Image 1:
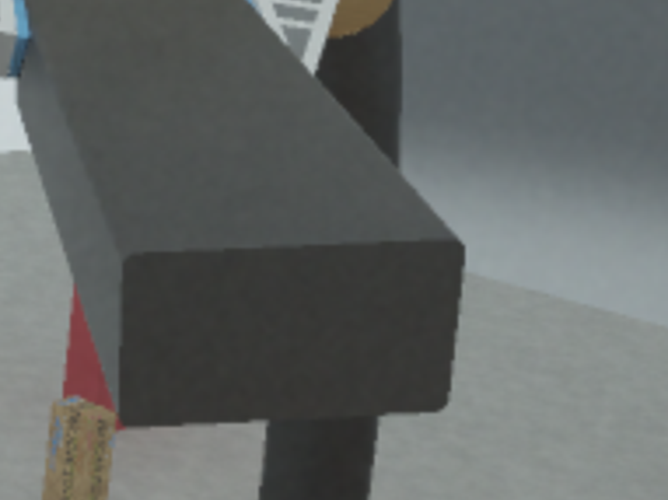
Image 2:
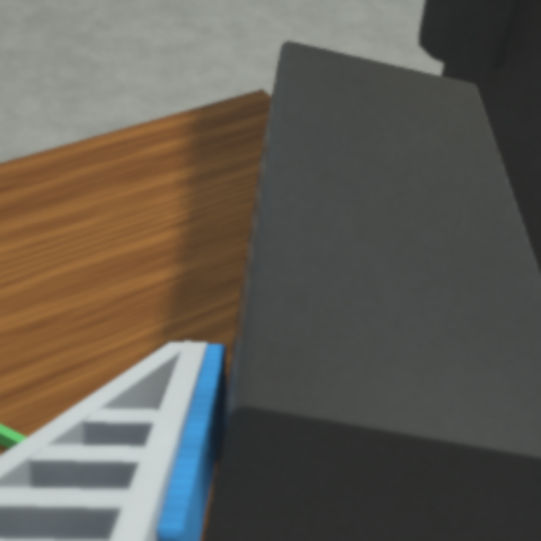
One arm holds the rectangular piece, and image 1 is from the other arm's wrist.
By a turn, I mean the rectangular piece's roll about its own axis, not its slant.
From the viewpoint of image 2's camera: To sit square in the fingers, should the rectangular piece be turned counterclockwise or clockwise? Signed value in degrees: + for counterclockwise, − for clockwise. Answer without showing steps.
+11.3
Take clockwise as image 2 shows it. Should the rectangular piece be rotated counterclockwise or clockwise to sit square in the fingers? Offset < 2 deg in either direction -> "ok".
Counterclockwise
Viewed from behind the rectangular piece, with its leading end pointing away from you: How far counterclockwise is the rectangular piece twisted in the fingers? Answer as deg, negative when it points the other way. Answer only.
-11.3
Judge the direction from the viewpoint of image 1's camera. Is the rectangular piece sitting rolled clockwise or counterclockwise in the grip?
Counterclockwise
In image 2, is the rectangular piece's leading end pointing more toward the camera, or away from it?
Away
